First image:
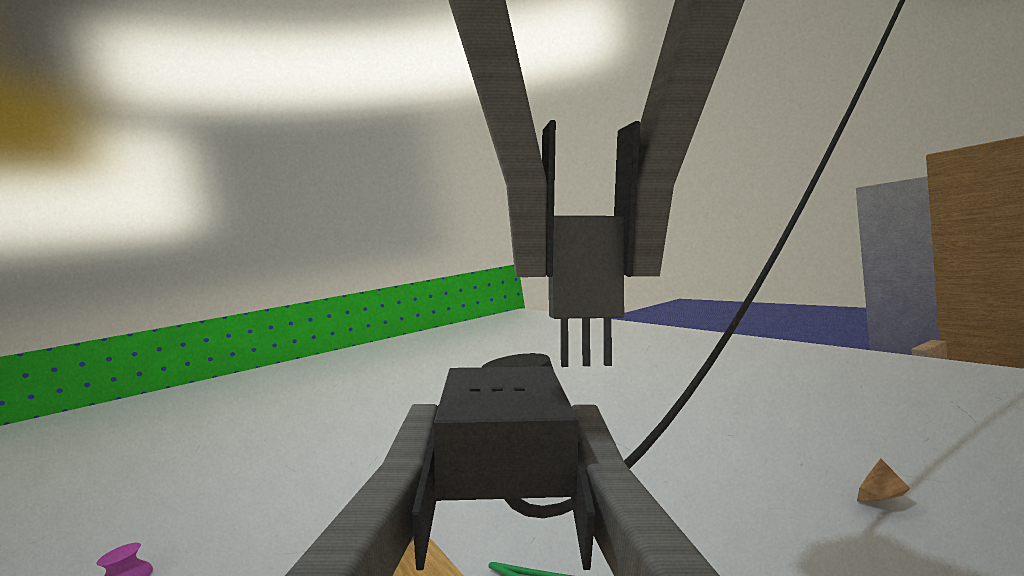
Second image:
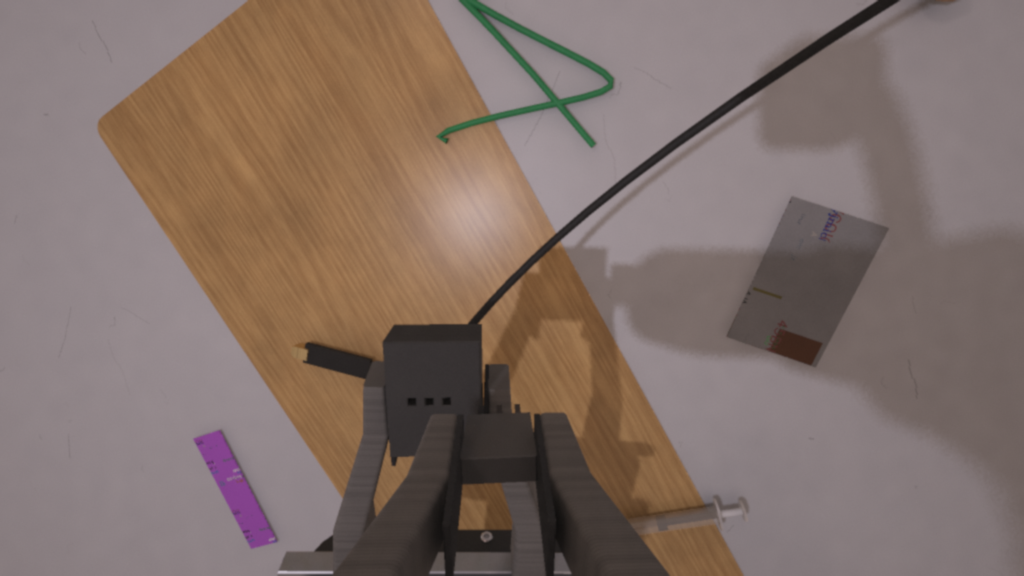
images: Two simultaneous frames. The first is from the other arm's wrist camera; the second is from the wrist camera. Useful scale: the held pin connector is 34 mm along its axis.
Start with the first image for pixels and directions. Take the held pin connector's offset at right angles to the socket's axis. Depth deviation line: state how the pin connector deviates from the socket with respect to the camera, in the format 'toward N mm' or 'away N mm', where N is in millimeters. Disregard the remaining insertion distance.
away 3.0 mm
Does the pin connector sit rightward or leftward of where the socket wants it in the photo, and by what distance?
Rightward, 20.3 mm
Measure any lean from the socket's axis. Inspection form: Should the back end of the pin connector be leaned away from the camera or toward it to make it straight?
The back end should be leaned 5.8° toward the camera.
